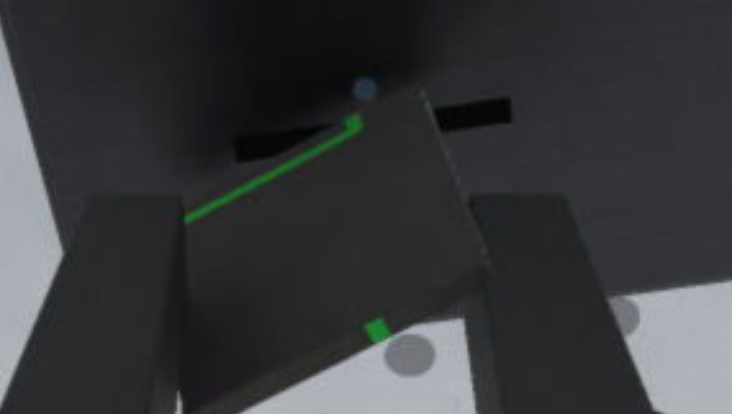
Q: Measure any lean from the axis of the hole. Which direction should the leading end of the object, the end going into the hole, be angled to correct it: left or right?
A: right
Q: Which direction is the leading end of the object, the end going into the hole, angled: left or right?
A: left
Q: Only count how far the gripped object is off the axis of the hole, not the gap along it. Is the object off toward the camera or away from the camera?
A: away from the camera
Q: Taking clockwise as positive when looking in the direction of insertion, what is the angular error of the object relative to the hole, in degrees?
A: -18°
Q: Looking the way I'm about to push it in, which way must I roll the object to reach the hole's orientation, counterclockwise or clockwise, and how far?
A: Clockwise, 18°.
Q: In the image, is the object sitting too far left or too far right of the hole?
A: Left
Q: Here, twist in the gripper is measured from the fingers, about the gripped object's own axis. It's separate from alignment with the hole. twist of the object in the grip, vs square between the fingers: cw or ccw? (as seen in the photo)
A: ccw
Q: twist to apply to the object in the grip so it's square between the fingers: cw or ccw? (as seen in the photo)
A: cw
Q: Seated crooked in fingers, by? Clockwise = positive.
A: -28°
